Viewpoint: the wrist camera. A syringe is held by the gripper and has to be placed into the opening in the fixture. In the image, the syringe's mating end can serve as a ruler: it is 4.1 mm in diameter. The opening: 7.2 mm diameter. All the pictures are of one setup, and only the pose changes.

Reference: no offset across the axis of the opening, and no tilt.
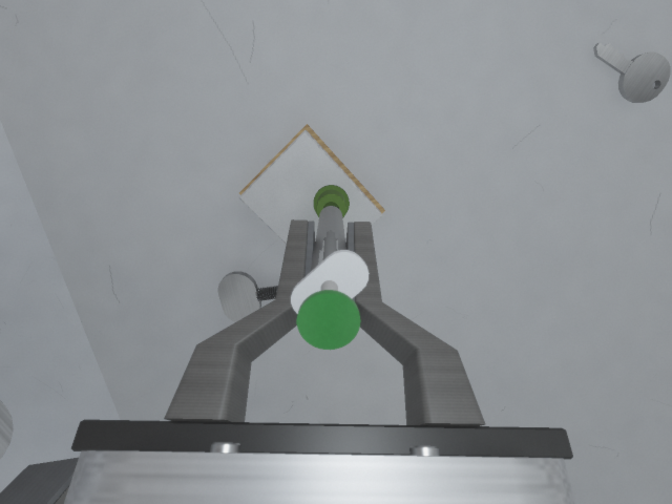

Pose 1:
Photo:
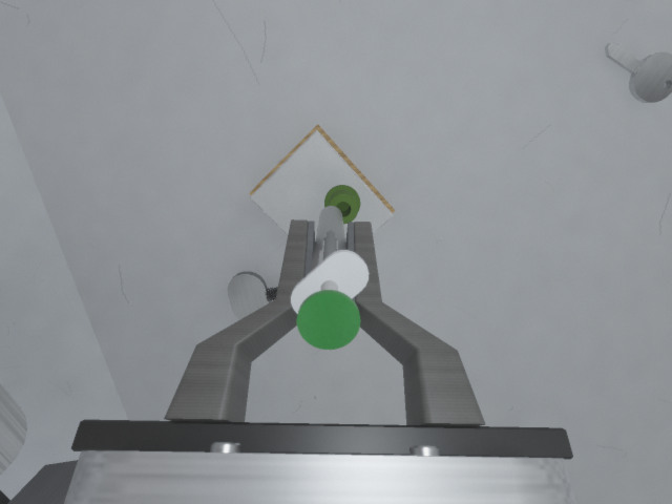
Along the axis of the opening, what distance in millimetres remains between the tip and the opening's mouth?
Can't tell exactly from nearly end-on: probably 0 to 5 mm. A side view would help.
